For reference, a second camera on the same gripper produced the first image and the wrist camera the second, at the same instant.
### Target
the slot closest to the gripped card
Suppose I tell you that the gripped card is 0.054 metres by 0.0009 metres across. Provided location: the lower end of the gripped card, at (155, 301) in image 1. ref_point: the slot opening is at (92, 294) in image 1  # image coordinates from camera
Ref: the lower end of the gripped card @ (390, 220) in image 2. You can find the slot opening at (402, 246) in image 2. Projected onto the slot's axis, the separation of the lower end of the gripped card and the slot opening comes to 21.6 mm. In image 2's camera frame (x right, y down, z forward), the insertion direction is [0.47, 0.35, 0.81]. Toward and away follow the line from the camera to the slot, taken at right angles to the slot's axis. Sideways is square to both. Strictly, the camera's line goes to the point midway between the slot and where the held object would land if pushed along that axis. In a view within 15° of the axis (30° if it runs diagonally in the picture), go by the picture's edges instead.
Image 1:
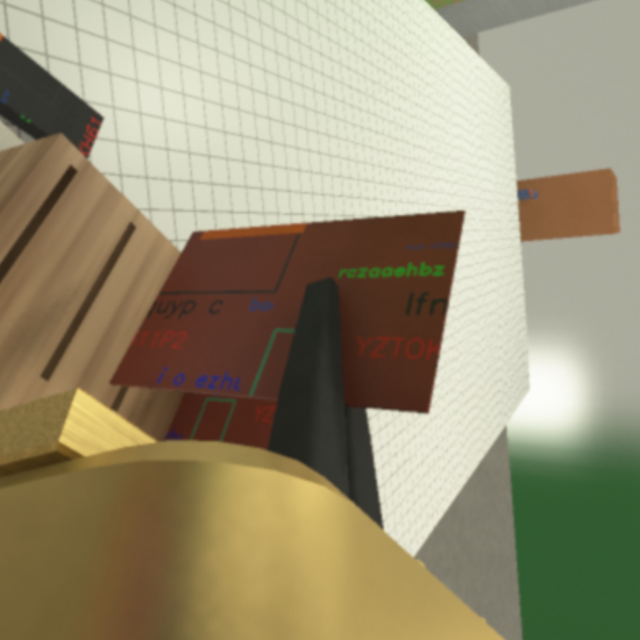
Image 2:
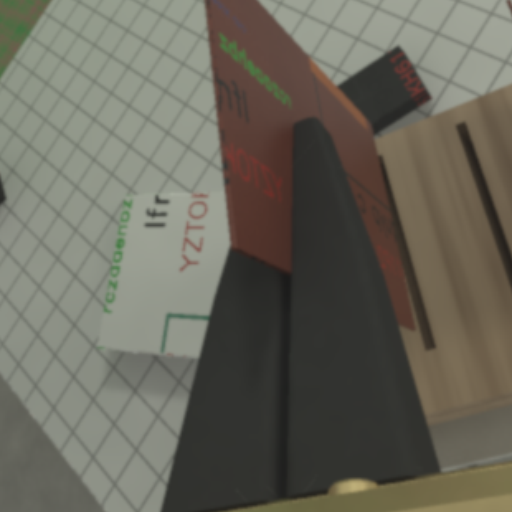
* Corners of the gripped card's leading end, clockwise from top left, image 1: (190, 234), (192, 236), (112, 380), (110, 378)
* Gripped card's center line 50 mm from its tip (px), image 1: (305, 300)
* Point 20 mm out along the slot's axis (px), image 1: (138, 292)
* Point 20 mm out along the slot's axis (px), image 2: (374, 230)
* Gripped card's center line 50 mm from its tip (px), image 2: (310, 154)
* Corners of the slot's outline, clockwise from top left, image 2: (372, 157), (382, 154), (436, 348), (425, 351)
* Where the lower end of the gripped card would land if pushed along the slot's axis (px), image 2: (419, 239)
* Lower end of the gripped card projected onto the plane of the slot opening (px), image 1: (105, 303)
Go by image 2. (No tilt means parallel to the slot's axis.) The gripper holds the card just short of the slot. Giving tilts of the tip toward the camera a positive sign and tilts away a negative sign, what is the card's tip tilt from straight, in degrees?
-2°
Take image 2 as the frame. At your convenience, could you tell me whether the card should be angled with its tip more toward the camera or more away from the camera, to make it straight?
Toward
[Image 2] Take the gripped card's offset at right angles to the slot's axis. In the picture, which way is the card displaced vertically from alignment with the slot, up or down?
Up
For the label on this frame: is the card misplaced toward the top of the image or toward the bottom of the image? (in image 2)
Top
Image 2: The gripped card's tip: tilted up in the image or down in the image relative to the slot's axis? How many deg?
Down, 3°
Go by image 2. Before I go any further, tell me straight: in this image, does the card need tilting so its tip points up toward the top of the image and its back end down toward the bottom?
Yes
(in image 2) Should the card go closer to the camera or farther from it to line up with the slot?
Farther
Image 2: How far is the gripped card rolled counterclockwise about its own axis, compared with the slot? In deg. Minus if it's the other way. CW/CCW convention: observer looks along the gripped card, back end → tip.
-3
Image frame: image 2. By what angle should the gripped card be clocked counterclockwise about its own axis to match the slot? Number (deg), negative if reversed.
+3
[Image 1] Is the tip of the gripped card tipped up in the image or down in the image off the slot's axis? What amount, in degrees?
Up, 2°
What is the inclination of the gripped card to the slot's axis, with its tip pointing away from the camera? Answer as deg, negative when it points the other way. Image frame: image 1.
-3
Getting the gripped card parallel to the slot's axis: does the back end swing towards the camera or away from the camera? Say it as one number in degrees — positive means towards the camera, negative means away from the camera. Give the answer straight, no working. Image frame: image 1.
+3
